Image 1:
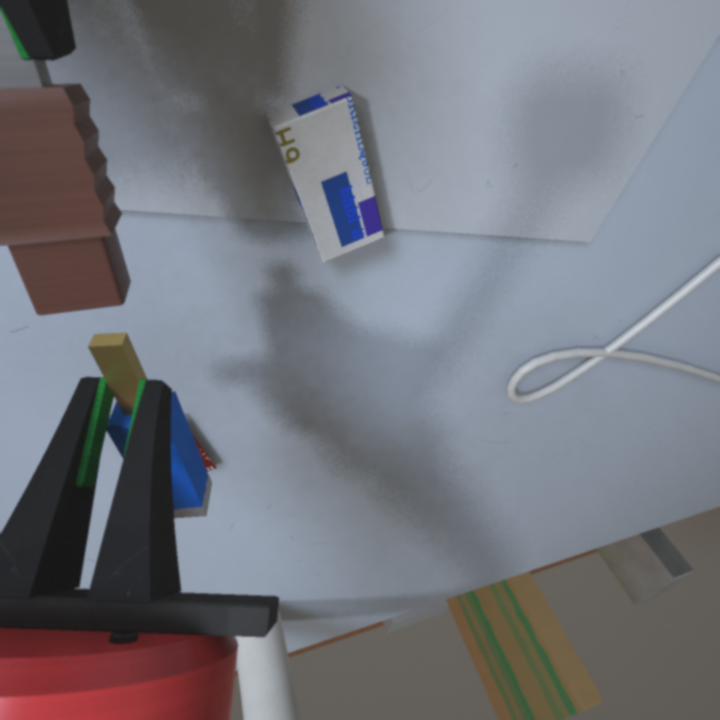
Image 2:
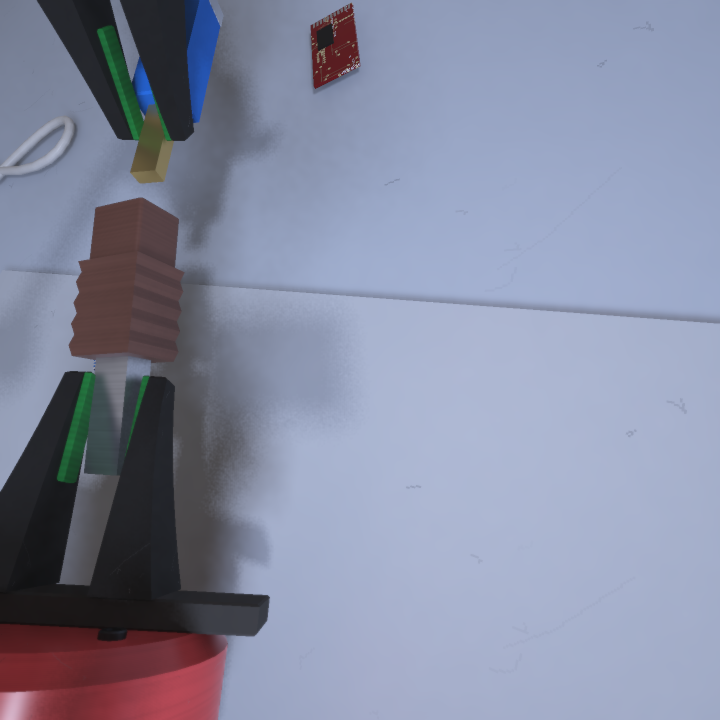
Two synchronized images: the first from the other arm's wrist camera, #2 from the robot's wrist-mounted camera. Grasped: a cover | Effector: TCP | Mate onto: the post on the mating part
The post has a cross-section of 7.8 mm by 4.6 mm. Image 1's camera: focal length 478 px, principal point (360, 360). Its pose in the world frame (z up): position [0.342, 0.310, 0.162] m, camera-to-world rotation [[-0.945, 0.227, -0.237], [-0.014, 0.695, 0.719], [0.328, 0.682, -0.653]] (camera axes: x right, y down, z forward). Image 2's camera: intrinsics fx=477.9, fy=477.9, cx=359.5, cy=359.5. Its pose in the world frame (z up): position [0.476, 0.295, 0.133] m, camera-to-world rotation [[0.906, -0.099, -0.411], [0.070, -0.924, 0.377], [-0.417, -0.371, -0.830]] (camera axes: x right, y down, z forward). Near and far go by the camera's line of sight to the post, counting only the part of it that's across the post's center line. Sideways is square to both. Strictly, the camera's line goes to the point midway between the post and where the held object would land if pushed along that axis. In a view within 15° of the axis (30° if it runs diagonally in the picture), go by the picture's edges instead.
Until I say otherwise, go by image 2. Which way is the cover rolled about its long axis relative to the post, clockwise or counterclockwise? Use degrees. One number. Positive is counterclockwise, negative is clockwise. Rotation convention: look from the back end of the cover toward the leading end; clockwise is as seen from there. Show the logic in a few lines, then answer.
Across its leading end, its midline runs from (117, 201) to (157, 223)
Matched to the post, that would run from (121, 201) to (153, 224)
So it's rolled about 12° counterclockwise
Answer: +12

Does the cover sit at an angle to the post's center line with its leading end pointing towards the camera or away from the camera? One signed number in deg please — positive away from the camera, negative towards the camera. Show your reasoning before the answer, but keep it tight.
If it were straight, the cover would be seen about 58° from end-on
It's seen about 67° from end-on
Its back end leans 67 - 58 = 9° away from the camera, so its leading end points towards the camera
Answer: -9

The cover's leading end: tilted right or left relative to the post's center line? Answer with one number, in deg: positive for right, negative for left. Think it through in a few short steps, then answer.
Leading end at (138, 213)
50 mm back along its center line: (120, 395)
If it were straight, that would be at (93, 388)
The difference has a component of 28.7 px right
At about 4.52 px/mm, that's 28.7 / 4.52 = 6.3 mm
Its back end leans asin(6.3 / 50) = 7° that way, so its leading end points left
Answer: -7

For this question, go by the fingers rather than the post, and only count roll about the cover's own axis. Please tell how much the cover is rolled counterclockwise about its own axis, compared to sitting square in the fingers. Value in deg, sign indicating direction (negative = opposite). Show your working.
Across its leading end, its midline runs from (117, 201) to (157, 223)
Square in the fingers, that would run from (127, 200) to (148, 224)
So it's rolled about 24° counterclockwise
Answer: +24

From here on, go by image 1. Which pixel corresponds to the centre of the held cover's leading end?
(87, 297)

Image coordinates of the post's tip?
(107, 339)

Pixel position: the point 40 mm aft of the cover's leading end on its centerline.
(13, 89)

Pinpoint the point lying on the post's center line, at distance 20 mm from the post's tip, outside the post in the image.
(72, 267)

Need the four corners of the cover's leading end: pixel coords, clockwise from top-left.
(52, 290), (131, 280), (124, 305), (35, 316)

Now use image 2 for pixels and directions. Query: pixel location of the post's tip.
(147, 177)

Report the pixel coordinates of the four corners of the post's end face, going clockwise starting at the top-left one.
(129, 172), (155, 170), (164, 181), (139, 183)

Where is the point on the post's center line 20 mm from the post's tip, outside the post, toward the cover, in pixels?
(131, 237)

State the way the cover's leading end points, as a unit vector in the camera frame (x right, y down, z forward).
[0.02, -0.99, 0.16]

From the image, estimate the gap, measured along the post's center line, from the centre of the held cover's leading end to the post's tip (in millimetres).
12.2 mm

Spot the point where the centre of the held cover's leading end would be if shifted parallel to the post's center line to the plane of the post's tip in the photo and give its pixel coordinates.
(147, 177)

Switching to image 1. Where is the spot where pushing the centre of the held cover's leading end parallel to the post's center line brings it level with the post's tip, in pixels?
(107, 339)

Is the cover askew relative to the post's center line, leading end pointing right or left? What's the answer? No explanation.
Left

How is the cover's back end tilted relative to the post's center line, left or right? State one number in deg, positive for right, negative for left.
+6
